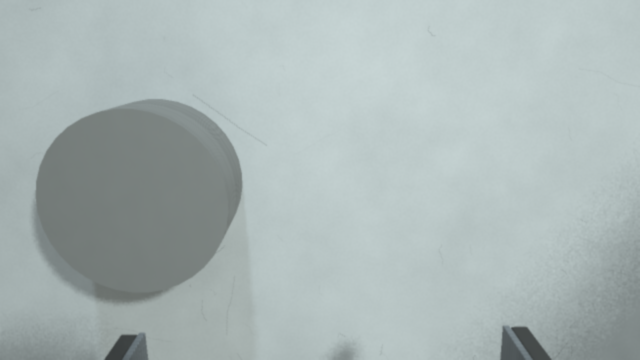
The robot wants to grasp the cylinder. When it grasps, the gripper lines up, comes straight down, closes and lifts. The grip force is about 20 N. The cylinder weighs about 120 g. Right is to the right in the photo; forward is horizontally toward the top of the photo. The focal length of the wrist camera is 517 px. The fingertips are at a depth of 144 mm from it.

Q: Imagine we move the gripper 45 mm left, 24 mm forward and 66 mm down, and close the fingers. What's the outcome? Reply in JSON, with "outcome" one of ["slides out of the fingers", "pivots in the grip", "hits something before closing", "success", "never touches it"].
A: {"outcome": "hits something before closing"}

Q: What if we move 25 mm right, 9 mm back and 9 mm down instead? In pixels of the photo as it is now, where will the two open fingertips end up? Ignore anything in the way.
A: (242, 357) and (569, 350)

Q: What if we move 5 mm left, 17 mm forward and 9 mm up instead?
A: (111, 309) and (499, 302)
